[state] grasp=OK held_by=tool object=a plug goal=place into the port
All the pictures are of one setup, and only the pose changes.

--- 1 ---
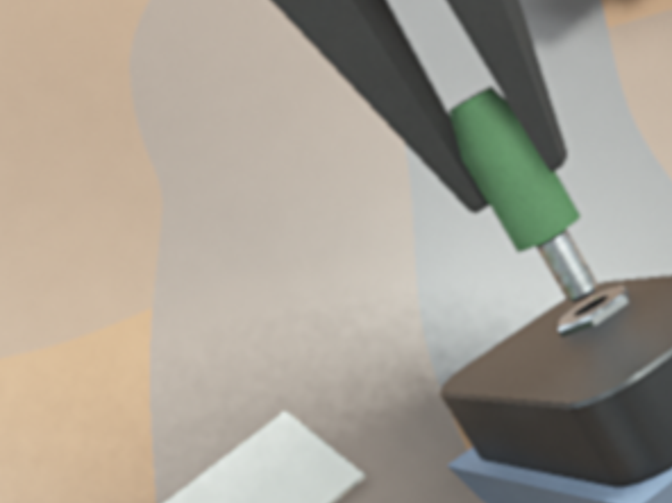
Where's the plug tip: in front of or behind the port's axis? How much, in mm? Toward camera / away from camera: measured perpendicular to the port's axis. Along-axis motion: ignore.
0.0 mm
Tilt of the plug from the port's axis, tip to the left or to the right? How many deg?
0°
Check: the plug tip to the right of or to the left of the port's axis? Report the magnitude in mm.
0.0 mm
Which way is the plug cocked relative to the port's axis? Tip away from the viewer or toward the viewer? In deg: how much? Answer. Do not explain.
0°
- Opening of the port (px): [590, 306]

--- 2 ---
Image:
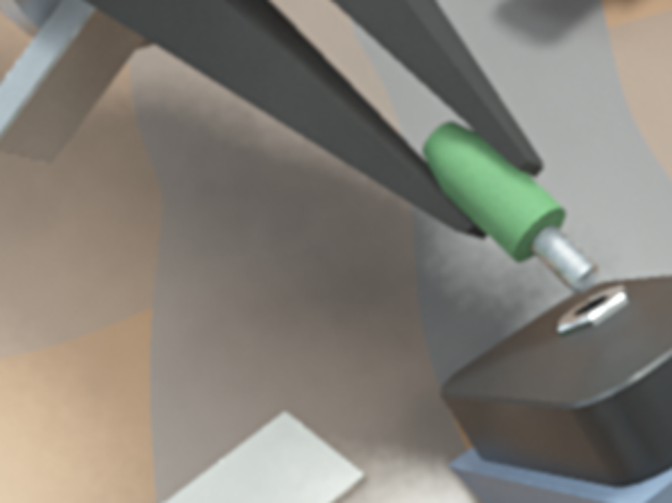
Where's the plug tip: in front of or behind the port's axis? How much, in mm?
1.0 mm in front
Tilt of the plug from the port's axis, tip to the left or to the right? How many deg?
16° right
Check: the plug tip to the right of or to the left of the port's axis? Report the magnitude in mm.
1.6 mm right
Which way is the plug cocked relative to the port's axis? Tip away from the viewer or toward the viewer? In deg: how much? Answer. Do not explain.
29° toward
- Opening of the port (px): [590, 306]

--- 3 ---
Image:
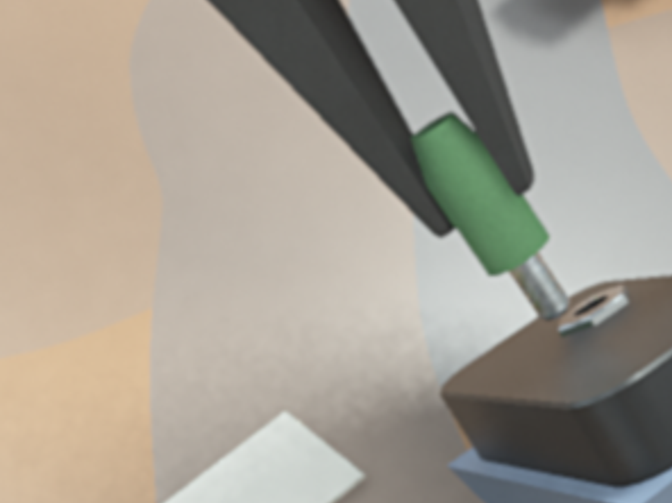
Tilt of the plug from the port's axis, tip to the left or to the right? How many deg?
3° right
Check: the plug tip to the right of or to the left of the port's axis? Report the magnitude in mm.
5.0 mm left
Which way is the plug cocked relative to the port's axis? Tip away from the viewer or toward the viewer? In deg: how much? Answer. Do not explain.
6° away
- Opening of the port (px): [590, 306]

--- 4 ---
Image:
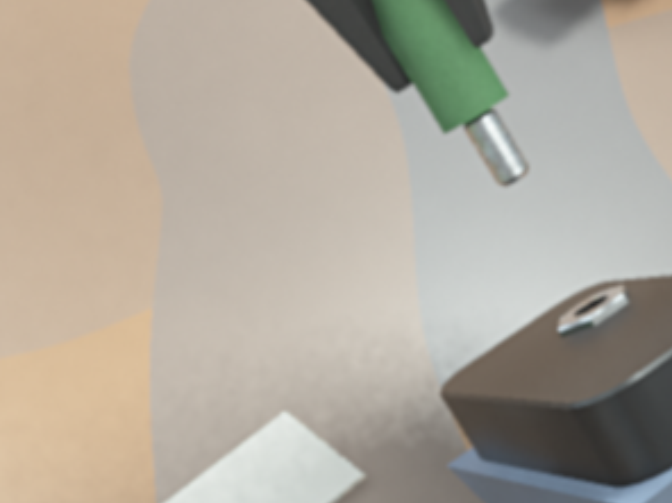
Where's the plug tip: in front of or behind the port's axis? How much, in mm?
1.1 mm in front
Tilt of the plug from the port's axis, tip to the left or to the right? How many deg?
1° right
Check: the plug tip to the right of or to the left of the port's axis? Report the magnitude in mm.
0.2 mm left
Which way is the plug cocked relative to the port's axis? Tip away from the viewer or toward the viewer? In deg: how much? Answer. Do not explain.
0°
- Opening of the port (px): [590, 306]

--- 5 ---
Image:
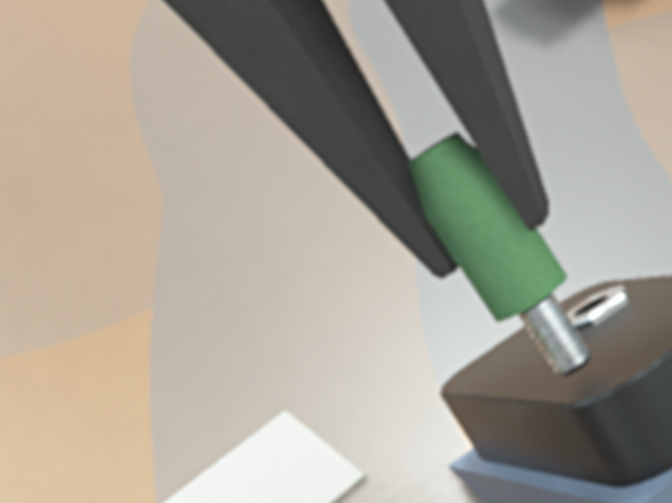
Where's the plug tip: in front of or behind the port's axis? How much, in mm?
31.9 mm in front
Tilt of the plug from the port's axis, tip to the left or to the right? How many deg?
2° right
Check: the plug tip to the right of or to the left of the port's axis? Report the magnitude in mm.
6.2 mm left
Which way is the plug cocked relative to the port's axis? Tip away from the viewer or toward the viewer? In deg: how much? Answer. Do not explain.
1° toward
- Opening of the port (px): [590, 306]

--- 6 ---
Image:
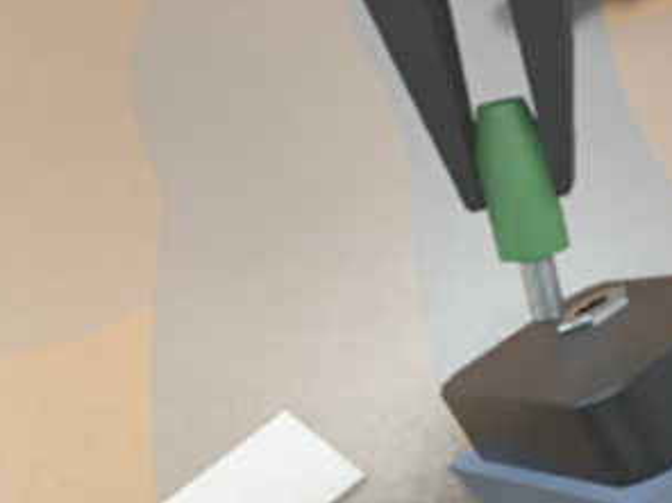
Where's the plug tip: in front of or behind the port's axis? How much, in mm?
1.7 mm behind
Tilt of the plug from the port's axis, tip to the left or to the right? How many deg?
17° left
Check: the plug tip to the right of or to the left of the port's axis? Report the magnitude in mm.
6.5 mm left
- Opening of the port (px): [590, 306]

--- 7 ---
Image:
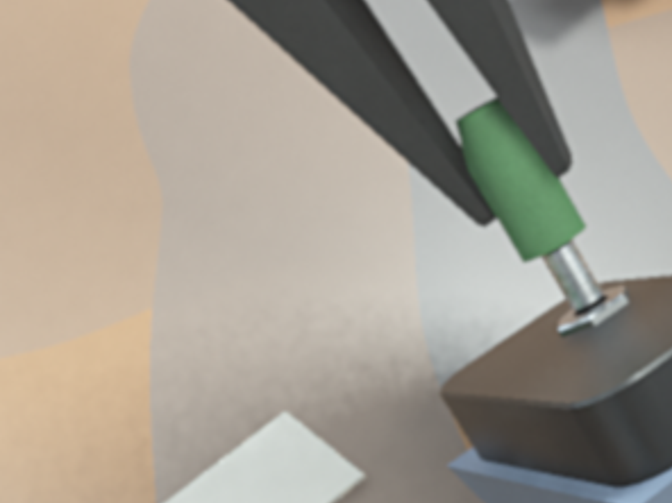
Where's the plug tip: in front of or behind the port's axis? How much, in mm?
0.1 mm in front
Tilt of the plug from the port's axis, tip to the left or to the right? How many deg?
0°
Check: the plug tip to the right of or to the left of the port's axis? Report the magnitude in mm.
0.0 mm
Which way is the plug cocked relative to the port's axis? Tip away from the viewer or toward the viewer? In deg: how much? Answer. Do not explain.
0°
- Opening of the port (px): [590, 306]

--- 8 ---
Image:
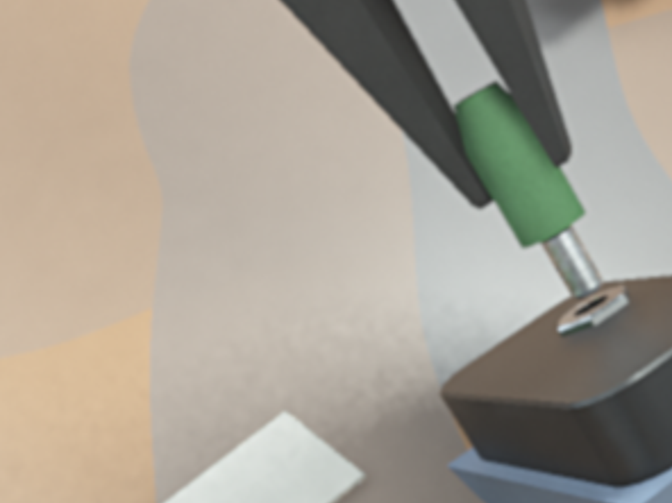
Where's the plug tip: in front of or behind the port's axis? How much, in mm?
1.4 mm in front
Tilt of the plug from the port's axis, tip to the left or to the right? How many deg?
0°
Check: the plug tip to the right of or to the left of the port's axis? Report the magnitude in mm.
0.9 mm right
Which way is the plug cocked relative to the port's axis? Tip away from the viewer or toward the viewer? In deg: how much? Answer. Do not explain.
0°
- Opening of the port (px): [590, 306]
